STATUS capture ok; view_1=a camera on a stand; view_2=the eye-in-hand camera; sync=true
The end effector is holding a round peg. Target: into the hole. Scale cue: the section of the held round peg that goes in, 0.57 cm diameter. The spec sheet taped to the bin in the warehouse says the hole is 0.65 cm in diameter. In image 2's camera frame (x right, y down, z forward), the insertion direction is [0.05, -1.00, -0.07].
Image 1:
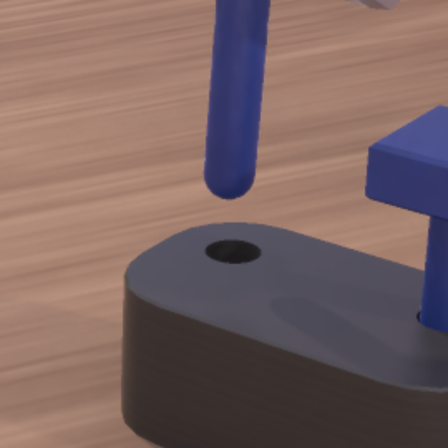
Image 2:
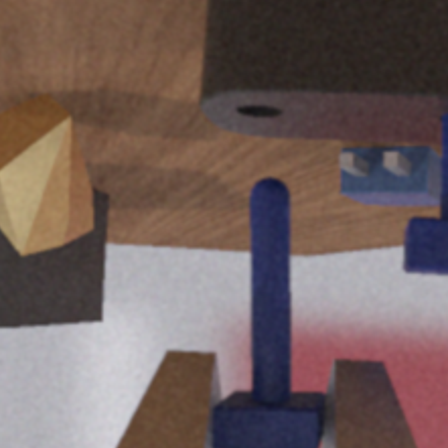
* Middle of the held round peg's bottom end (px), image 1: (227, 196)
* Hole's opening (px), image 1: (233, 251)
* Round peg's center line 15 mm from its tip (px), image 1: (237, 71)
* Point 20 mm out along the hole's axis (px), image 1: (241, 86)
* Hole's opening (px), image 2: (259, 111)
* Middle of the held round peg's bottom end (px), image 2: (270, 177)
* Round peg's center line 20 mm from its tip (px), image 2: (271, 320)
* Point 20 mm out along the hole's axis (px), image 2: (251, 256)
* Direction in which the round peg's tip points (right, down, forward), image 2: [-0.01, -1.00, -0.09]
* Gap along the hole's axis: 8.5 mm
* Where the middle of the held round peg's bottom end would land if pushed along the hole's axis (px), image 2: (273, 118)
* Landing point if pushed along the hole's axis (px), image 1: (224, 265)
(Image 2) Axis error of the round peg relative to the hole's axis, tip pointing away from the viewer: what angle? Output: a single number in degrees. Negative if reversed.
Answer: -1.2
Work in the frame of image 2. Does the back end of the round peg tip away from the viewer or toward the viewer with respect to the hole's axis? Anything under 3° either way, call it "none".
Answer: none
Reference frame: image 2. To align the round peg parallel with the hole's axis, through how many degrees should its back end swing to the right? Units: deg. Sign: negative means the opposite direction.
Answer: -3.4
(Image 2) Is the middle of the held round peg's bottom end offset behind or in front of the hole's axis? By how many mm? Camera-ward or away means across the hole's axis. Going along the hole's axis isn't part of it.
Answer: 3.5 mm behind
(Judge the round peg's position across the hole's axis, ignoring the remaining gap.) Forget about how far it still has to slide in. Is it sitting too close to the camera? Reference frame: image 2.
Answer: No
